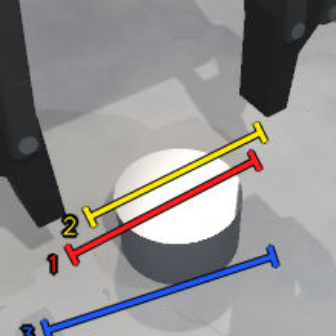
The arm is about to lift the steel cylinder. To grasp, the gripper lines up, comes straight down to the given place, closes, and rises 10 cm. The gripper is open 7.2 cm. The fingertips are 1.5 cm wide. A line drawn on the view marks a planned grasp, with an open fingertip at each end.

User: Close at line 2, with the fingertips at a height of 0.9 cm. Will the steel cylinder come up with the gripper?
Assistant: No.
